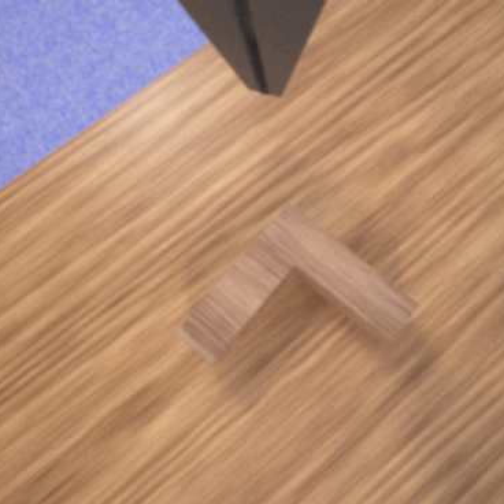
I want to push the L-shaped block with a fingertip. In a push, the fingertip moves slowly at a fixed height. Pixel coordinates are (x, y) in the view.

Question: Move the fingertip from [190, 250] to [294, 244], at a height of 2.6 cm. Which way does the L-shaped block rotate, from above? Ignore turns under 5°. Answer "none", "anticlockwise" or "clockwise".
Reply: clockwise
